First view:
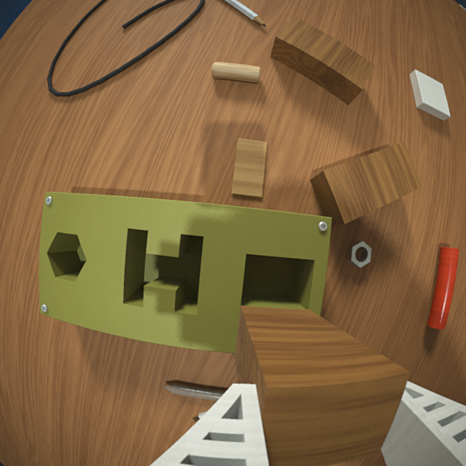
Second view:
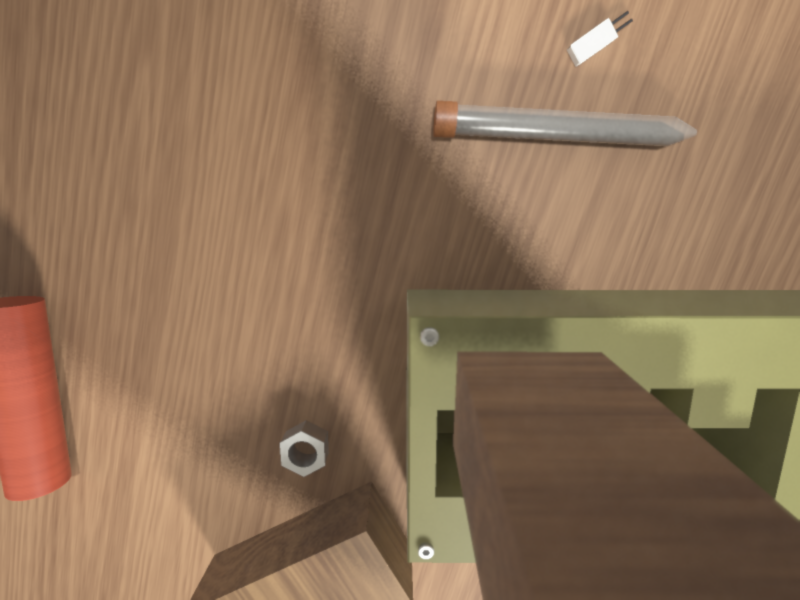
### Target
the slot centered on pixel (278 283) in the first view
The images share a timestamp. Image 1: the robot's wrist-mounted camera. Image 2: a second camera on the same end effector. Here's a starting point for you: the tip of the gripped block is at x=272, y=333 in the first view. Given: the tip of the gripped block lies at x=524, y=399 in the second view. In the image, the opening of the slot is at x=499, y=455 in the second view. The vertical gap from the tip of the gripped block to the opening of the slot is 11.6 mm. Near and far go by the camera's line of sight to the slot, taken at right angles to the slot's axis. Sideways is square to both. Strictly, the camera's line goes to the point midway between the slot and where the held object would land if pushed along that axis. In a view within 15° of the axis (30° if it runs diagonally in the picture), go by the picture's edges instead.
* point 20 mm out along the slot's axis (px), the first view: x=287, y=292
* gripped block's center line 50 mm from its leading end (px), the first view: x=303, y=382
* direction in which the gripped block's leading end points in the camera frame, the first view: [-0.04, 0.08, 1.00]
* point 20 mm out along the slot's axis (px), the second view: x=519, y=504
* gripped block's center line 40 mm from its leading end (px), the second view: x=599, y=533
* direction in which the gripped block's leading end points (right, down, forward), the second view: [0.01, -0.27, 0.96]
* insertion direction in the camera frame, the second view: [0.00, -0.21, 0.98]
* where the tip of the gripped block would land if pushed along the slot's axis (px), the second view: x=512, y=380
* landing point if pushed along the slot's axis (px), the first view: x=268, y=325

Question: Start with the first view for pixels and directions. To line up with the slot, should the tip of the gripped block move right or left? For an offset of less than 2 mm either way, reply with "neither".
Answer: right

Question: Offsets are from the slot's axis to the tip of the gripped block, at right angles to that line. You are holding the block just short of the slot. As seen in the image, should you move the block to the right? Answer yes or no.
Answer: Yes

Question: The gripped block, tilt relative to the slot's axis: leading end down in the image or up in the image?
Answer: down

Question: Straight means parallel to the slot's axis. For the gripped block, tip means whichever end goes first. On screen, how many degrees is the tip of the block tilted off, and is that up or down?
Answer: 3°, down

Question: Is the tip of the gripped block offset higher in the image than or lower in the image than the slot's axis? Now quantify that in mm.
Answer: lower, 22.6 mm

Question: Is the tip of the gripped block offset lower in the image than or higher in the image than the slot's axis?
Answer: lower
